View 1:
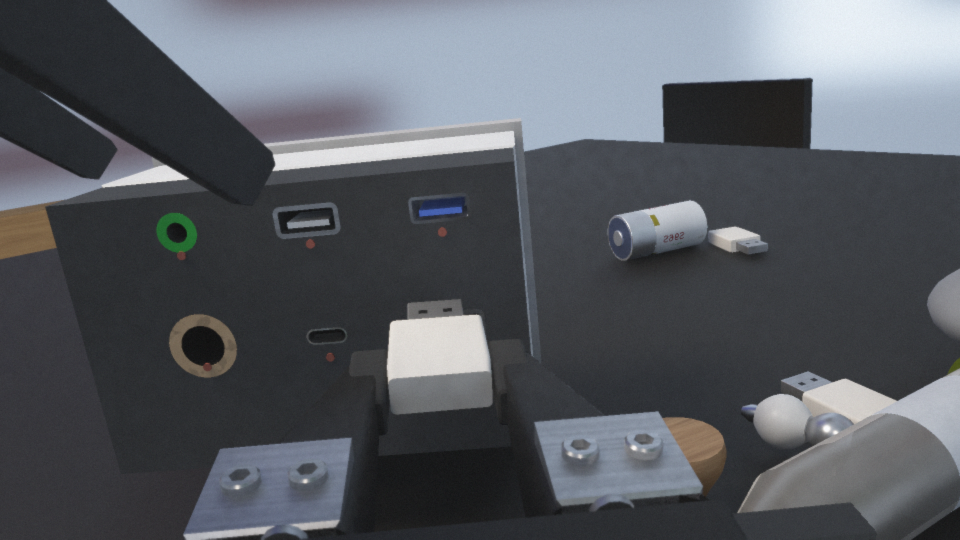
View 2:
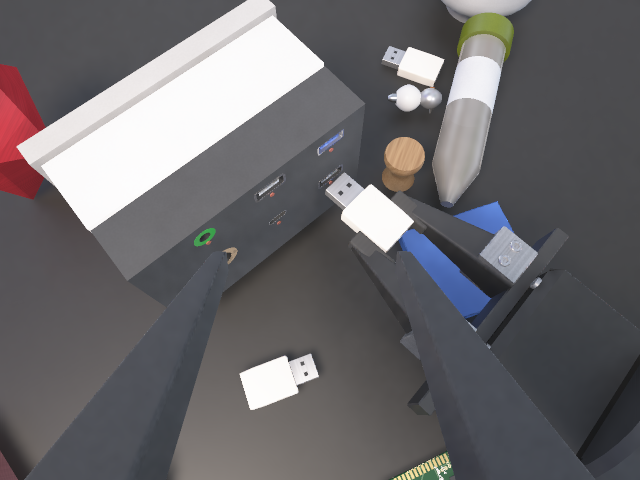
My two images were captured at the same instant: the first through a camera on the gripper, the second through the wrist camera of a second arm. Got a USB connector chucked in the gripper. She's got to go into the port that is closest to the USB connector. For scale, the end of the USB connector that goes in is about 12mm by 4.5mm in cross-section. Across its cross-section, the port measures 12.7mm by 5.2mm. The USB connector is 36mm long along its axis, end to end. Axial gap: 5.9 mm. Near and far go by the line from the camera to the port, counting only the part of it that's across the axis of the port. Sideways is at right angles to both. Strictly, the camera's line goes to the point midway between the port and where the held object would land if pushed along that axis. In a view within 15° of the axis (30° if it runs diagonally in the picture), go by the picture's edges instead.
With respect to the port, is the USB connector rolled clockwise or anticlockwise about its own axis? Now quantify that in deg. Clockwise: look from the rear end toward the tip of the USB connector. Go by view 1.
3.3° clockwise

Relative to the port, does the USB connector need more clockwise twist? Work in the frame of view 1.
No.

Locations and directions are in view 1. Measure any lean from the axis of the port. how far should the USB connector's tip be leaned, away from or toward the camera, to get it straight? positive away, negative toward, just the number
+1.9°

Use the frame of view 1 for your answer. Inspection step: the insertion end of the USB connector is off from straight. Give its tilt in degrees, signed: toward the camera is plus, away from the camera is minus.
1.9°

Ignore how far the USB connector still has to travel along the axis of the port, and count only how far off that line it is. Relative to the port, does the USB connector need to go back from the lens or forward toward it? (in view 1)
Back from the lens, 5.1 mm.

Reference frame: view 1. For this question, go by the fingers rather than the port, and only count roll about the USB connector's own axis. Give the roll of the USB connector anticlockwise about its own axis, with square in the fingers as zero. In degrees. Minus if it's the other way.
0.0
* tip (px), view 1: [435, 309]
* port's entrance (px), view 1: [453, 325]
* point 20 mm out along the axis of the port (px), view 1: [446, 361]
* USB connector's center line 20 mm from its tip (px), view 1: [438, 350]
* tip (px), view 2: [334, 182]
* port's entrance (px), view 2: [330, 176]
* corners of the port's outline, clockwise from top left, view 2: [319, 182], [341, 165], [341, 171], [319, 187]
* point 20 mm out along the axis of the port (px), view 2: [360, 207]
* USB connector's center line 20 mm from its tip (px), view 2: [369, 213]
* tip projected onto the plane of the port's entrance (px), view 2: [325, 173]
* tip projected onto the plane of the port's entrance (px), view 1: [437, 300]

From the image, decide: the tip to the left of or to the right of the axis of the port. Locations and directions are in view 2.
left

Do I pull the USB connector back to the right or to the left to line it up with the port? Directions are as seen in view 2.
right
